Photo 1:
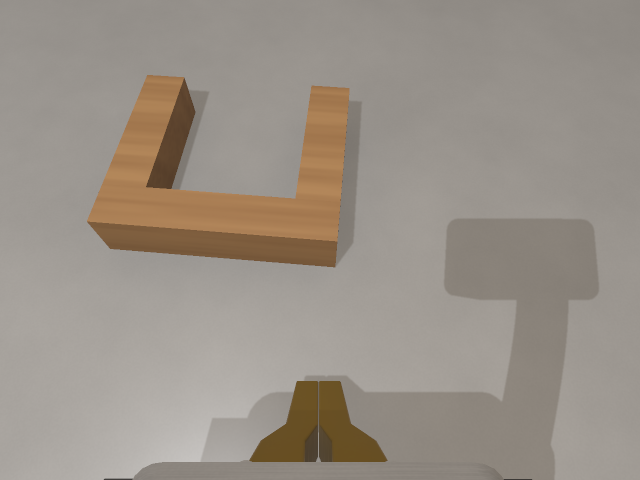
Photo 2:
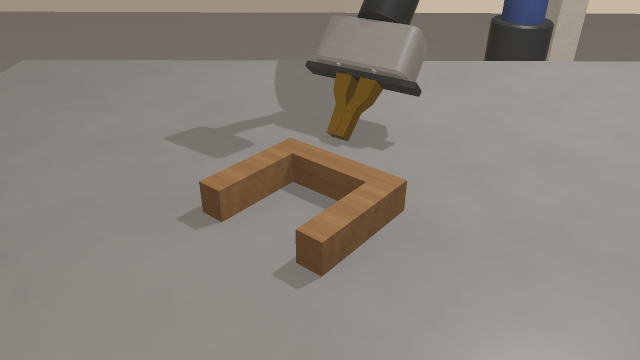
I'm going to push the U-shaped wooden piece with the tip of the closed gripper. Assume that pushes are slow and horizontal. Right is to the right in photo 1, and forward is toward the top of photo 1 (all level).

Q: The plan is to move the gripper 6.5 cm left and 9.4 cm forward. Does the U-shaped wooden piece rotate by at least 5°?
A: Yes

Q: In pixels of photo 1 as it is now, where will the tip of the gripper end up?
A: [182, 187]

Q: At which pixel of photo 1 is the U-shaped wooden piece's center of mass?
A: [231, 180]

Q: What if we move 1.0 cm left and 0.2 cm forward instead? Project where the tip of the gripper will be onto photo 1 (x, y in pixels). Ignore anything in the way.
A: [292, 389]

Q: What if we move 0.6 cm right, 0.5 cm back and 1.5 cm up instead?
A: [337, 402]
